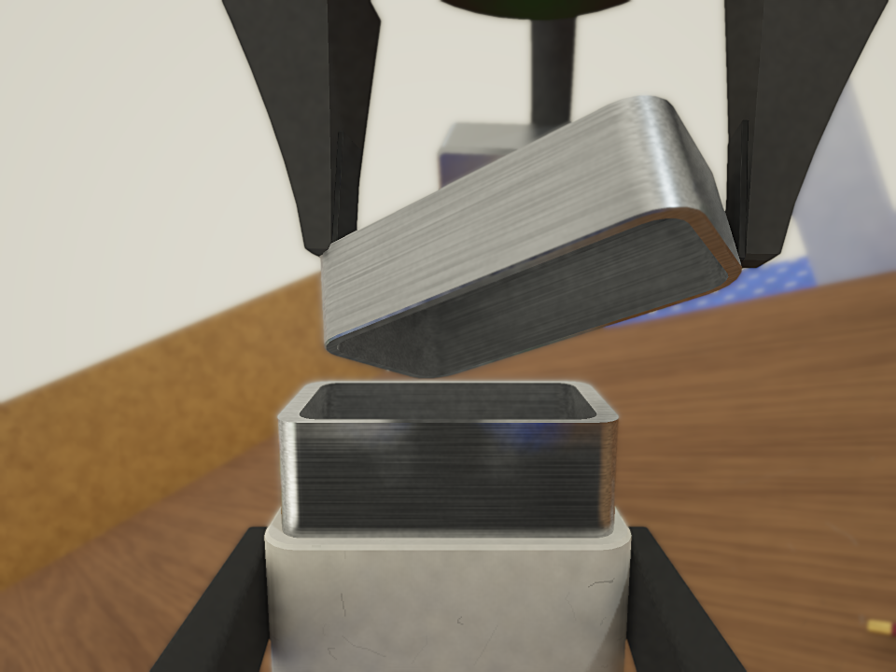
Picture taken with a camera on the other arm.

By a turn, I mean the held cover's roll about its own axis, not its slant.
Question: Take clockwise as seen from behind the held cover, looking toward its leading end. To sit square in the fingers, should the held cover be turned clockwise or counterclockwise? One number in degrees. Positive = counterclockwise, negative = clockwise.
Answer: 25
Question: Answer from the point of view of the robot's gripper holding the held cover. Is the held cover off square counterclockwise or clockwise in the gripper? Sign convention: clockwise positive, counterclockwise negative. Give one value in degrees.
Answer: 25
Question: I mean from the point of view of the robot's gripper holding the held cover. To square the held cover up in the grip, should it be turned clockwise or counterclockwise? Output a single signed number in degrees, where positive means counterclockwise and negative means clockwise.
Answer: 25
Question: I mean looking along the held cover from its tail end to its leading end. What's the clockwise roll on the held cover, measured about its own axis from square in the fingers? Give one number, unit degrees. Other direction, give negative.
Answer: 25
